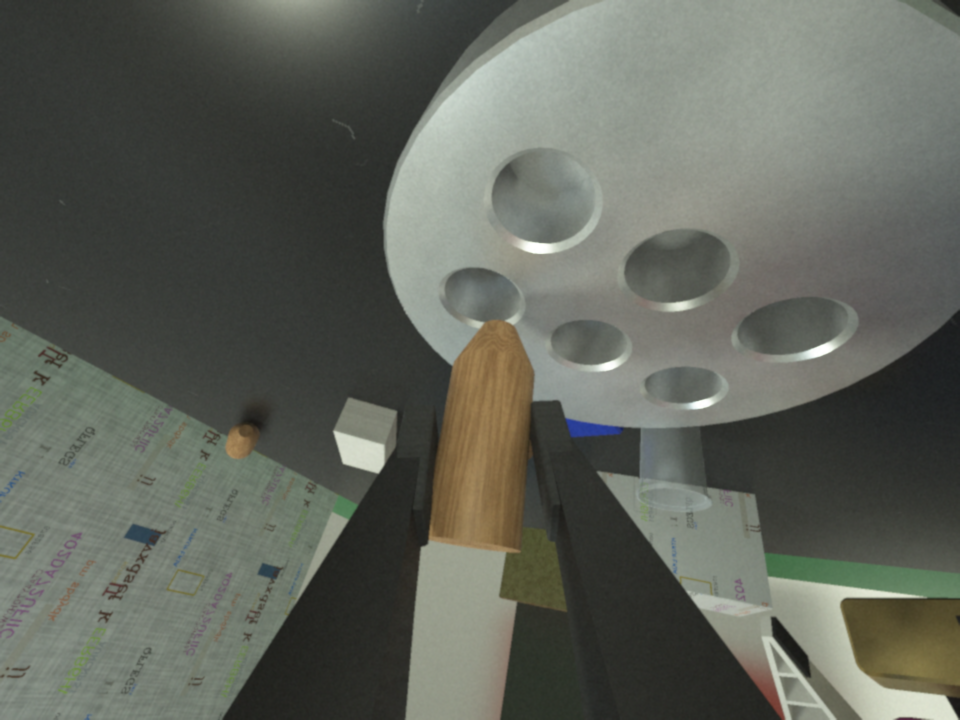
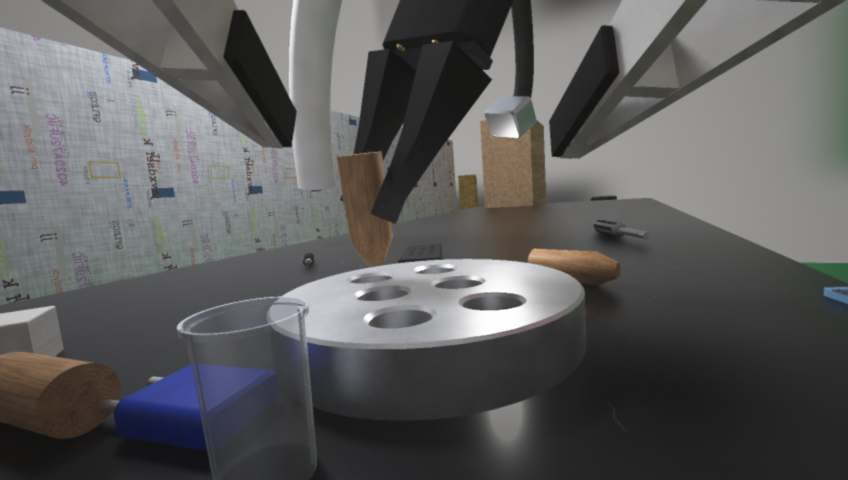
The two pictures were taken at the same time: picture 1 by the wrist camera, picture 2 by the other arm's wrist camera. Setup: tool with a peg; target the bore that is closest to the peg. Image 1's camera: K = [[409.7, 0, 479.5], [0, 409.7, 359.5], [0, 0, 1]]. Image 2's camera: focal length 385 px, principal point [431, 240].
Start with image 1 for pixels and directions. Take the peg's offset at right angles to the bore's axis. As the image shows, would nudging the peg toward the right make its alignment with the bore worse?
Yes
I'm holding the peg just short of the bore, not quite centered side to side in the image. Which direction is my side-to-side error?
Rightward.
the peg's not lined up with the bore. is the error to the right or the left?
to the right
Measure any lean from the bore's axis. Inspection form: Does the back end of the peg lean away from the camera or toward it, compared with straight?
The back end leans 5° away from the camera.
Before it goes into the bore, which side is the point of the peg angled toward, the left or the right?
It's angled toward the left.
